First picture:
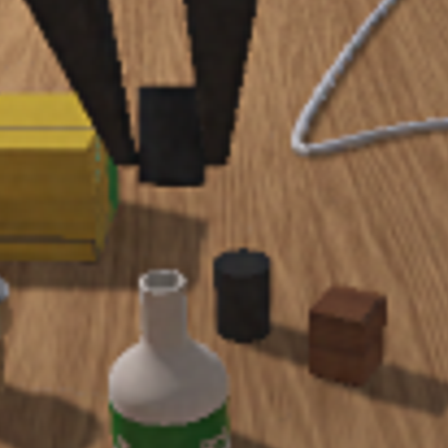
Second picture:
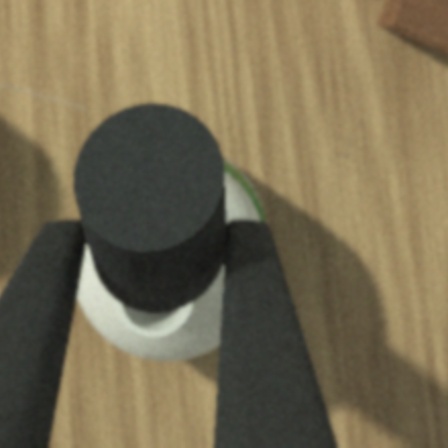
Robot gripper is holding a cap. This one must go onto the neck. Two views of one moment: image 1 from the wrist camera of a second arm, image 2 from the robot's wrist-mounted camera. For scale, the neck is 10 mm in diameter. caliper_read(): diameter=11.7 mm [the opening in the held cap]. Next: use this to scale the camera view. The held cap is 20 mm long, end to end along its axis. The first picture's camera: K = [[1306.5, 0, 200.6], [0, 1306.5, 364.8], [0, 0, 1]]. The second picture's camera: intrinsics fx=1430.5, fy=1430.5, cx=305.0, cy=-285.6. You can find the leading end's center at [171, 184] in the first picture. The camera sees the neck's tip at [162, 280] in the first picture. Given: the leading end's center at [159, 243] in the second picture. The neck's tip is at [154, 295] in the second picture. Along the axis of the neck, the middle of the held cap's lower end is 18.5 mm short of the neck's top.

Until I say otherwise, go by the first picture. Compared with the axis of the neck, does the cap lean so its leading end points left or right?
Left

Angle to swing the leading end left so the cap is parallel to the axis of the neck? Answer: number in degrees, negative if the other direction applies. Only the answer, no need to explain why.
-4

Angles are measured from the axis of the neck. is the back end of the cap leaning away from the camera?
yes

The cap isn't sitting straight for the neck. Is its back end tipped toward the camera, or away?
Away

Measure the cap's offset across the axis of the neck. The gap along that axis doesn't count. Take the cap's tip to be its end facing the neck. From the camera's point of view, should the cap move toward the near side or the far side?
Toward the near side.

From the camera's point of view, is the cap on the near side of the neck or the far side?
The far side.
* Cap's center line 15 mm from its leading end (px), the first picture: [172, 113]
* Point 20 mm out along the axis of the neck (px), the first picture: [157, 196]
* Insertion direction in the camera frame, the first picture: [0.04, 0.85, 0.53]
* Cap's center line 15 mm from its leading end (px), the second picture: [152, 193]
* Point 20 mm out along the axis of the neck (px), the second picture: [140, 333]
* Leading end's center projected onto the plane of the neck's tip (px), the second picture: [170, 217]
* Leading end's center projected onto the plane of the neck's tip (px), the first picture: [175, 261]

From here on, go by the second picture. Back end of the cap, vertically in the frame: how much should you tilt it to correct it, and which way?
28°, down
